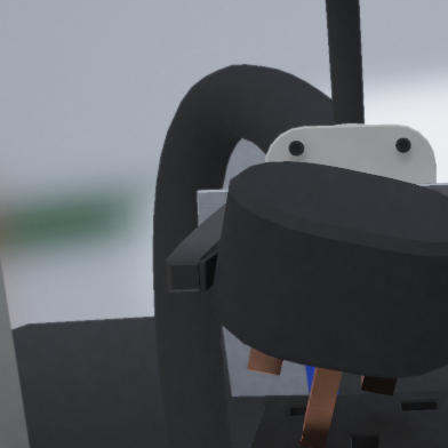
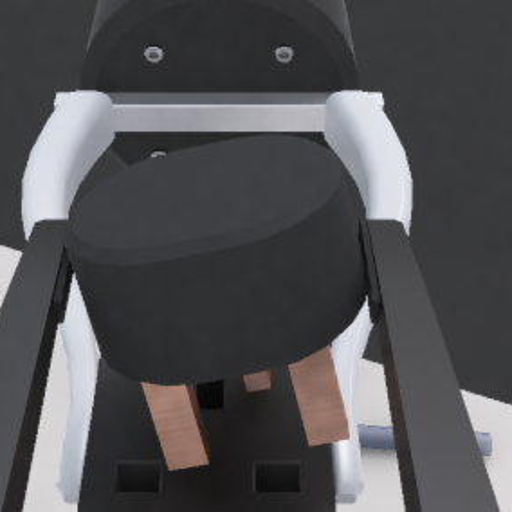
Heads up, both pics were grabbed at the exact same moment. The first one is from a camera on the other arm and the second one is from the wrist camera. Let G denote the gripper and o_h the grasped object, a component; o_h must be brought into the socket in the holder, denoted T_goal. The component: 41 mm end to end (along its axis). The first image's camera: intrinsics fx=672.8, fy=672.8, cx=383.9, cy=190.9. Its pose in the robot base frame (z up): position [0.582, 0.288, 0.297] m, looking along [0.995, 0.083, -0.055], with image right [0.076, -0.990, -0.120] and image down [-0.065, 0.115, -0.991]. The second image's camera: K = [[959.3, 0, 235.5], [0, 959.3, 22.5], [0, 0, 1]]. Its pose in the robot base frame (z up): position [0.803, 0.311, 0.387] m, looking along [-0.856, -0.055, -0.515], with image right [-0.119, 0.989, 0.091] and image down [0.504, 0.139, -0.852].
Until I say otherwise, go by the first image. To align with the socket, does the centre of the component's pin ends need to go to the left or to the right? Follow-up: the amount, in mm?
Right, 8 mm

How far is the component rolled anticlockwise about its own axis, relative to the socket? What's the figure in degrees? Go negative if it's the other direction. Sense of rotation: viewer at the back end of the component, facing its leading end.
0

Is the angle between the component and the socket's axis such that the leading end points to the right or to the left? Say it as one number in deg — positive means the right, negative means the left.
-13

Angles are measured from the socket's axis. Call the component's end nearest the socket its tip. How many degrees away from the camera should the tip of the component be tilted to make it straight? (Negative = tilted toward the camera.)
-14°

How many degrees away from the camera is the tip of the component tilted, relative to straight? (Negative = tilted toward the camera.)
14°

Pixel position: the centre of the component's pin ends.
(317, 408)

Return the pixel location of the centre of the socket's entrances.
(364, 426)

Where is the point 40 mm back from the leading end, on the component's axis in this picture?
(362, 201)

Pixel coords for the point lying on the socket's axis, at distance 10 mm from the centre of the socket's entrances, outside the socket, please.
(362, 372)

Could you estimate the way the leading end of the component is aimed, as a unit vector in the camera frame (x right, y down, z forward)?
[-0.21, 0.94, 0.28]

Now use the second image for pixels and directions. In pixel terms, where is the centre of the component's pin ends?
(259, 406)

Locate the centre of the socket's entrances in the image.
(209, 423)

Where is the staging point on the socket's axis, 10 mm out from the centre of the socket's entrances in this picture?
(208, 383)

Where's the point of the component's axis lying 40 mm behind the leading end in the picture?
(200, 191)

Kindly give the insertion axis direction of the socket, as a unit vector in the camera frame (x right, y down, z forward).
[0.00, 0.86, 0.51]

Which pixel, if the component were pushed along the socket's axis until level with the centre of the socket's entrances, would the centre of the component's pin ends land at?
(259, 422)

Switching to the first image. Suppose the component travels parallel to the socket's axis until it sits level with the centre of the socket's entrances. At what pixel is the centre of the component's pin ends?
(317, 429)
